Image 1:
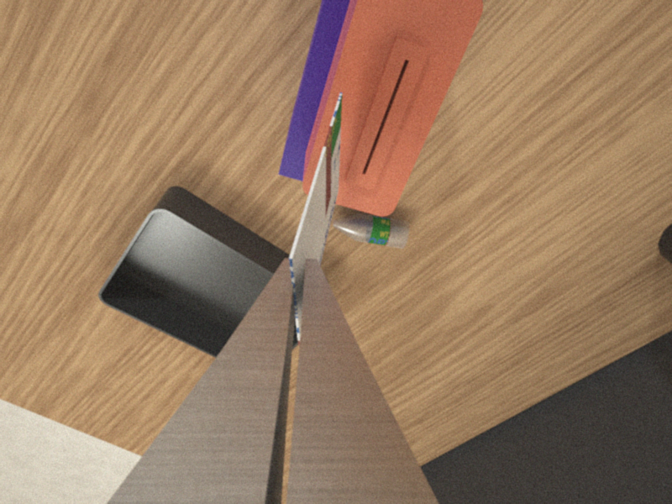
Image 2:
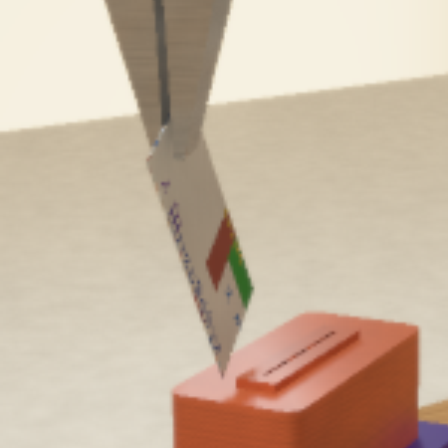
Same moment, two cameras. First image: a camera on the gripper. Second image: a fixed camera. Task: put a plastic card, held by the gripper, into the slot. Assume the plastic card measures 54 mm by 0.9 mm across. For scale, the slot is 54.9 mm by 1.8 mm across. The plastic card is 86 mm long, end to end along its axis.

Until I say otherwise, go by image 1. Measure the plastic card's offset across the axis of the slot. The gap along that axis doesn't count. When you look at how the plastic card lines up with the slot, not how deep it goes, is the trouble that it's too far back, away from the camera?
Yes
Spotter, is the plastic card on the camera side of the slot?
No
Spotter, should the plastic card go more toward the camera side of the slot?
Yes
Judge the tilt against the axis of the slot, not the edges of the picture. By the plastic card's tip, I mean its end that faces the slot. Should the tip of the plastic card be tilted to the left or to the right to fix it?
The tip should be tilted to the left.
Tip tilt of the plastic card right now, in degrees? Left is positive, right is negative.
-15.5°
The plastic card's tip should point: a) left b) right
a
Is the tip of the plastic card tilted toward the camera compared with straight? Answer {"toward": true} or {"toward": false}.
{"toward": true}
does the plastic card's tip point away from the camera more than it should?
no
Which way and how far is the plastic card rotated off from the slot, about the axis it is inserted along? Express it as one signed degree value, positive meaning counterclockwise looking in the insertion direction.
+15.2°
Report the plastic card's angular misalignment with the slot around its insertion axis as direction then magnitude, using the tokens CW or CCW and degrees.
CCW 15.2
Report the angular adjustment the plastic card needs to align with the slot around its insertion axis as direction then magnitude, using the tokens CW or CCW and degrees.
CW 15.2
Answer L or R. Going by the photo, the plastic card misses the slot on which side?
L
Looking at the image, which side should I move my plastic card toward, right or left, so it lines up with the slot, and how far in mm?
Right, 22.4 mm
